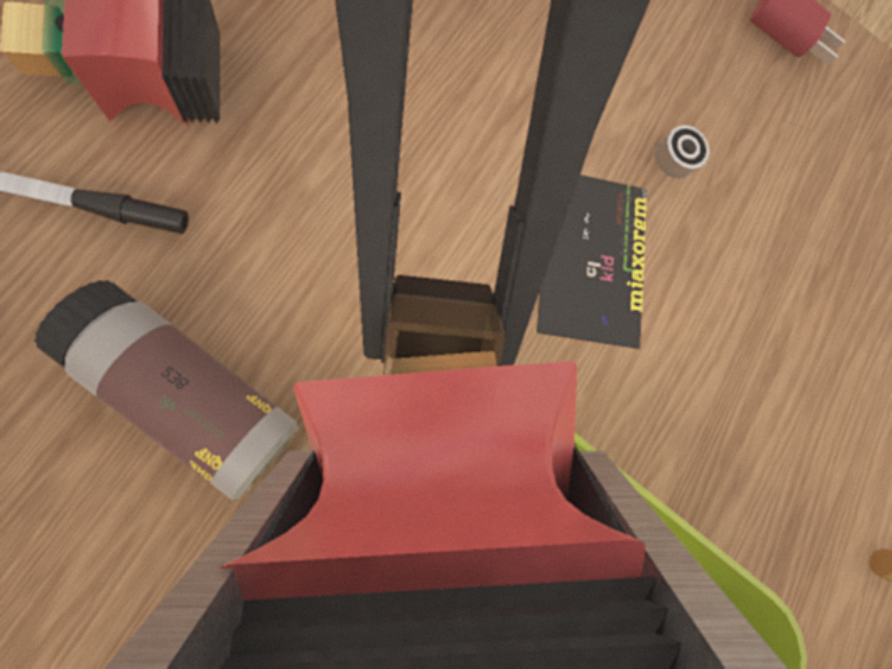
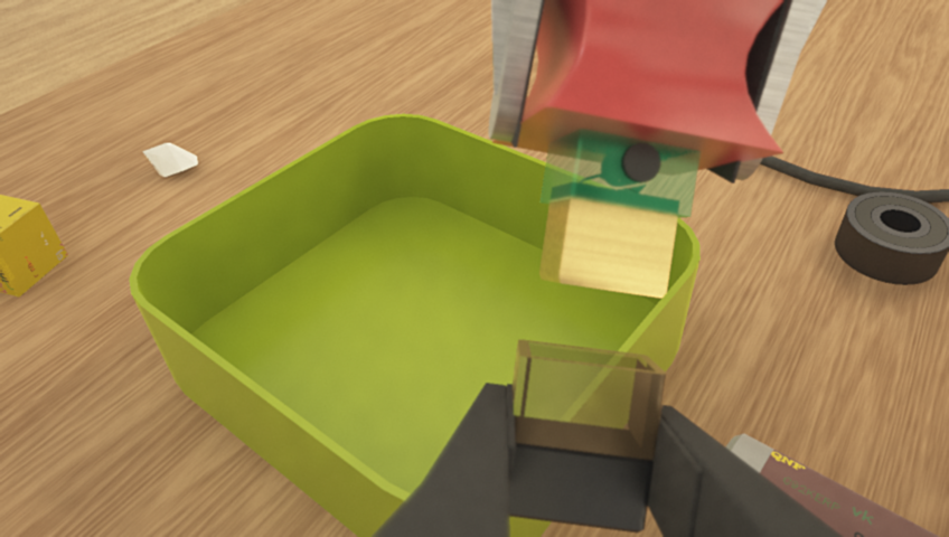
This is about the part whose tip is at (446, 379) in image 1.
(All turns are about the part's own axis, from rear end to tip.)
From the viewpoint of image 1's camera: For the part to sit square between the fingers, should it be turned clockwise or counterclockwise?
clockwise

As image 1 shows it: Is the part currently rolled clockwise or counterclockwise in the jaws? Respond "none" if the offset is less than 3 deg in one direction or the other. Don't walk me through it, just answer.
counterclockwise

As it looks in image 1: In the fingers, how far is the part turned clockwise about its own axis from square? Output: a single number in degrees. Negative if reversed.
-5

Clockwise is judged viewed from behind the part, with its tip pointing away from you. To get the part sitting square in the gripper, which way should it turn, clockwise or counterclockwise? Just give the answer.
clockwise

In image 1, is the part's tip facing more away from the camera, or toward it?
away
